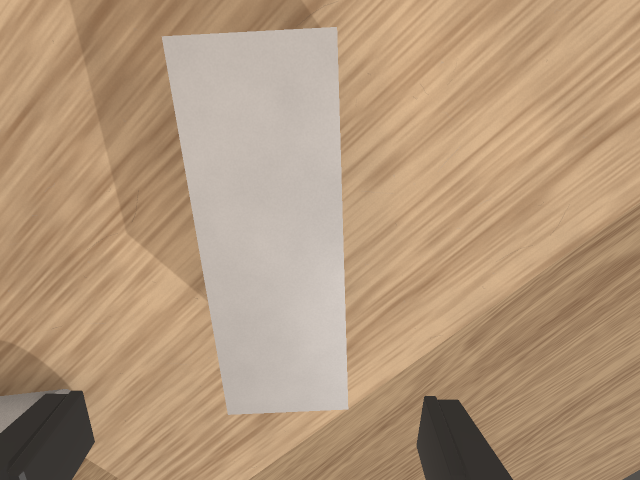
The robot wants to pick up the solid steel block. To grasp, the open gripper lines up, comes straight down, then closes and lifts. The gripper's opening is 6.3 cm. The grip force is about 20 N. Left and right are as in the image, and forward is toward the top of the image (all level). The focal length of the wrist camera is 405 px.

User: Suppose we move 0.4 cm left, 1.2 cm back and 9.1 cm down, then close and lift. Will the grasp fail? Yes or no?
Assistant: Yes

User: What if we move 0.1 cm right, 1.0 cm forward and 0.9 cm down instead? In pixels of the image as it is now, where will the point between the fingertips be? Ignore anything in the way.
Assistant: (263, 344)

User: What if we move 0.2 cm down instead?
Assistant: (257, 409)

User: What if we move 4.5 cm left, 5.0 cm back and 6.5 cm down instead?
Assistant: (170, 386)

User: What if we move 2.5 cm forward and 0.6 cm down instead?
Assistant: (252, 288)
